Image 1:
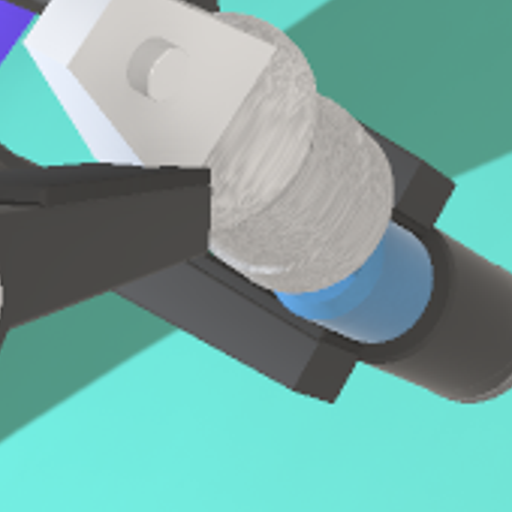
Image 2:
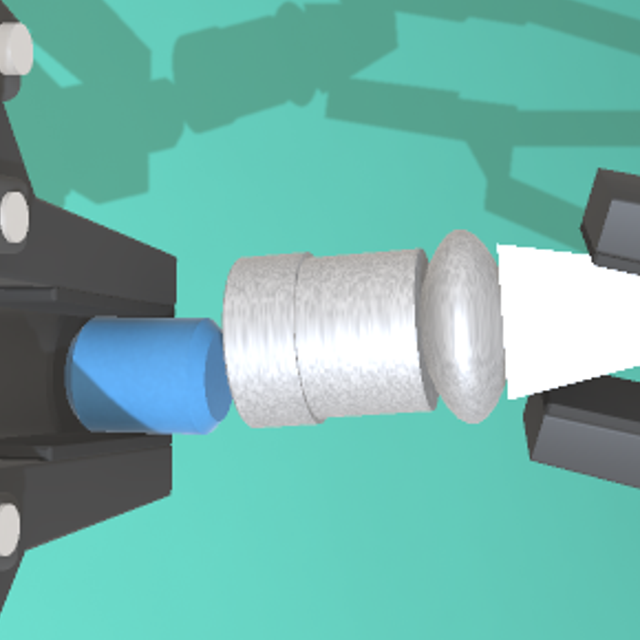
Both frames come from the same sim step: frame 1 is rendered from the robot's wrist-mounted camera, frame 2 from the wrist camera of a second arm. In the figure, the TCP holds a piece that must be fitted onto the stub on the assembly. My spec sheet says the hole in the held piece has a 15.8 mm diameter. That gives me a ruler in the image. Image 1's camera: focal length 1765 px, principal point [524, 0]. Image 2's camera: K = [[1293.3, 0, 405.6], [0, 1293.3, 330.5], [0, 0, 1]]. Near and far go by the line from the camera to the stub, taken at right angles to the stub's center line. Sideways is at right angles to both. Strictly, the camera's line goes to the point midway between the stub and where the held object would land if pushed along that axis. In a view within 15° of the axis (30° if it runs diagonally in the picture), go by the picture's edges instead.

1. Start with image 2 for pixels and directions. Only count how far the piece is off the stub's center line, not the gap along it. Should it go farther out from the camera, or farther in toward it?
Farther out from the camera, 2.2 mm.
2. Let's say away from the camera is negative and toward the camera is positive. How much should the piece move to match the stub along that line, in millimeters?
-2.2 mm
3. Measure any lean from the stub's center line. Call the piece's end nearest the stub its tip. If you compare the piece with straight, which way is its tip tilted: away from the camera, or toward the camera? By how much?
Toward the camera, 2 degrees
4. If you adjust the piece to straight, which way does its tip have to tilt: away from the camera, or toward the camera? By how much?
Away from the camera, 2 degrees
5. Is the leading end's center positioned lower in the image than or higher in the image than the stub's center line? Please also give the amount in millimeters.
higher, 4.2 mm
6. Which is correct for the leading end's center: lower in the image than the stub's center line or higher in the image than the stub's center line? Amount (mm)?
higher, 4.2 mm
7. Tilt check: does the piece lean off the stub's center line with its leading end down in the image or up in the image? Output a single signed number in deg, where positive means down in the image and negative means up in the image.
+5
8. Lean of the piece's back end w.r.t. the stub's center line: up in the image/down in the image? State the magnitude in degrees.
up, 5 deg
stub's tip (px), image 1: [319, 253]
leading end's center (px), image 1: [306, 203]
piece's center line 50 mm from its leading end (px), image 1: [98, 30]
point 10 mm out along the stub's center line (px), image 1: [280, 233]
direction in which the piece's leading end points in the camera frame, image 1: [0.26, 0.41, 0.88]
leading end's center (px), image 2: [247, 342]
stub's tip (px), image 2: [220, 376]
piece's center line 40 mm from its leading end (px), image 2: [575, 318]
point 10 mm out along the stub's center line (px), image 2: [297, 377]
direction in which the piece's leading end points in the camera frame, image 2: [-0.98, 0.07, 0.16]
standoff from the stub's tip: 4.2 mm
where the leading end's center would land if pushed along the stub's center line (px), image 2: [214, 342]
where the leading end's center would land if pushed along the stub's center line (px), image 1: [323, 212]
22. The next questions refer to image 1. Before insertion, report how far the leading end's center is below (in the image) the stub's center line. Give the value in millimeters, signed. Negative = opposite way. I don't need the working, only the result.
-4.2
